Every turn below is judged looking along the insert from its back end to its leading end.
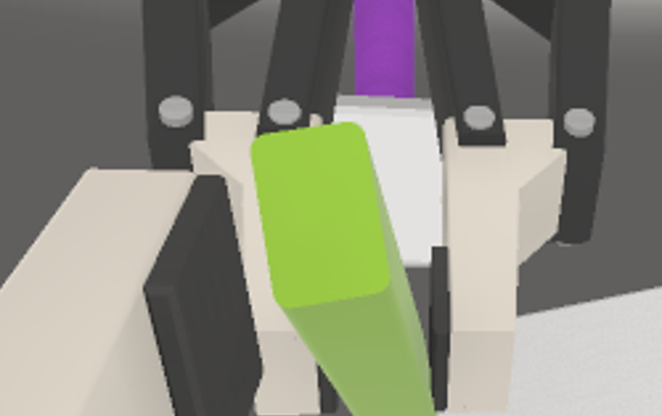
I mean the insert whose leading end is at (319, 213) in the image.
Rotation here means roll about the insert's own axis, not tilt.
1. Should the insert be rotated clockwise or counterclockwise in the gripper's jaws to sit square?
Counterclockwise
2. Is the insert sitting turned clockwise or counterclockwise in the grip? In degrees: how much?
9° clockwise
